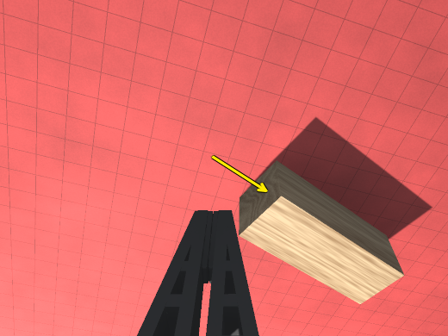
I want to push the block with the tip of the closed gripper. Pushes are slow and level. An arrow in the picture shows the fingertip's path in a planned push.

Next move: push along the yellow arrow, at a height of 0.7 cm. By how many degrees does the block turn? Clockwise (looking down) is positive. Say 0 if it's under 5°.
0
